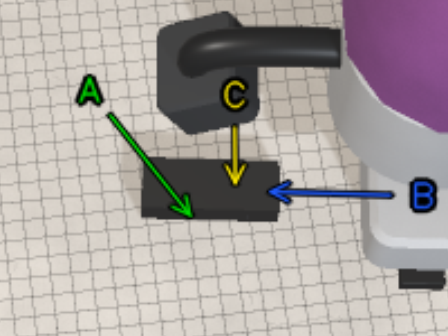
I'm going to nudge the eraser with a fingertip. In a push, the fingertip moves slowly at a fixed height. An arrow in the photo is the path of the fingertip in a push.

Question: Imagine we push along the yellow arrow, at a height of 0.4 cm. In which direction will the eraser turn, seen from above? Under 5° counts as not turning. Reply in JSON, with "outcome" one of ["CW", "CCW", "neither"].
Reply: {"outcome": "CW"}
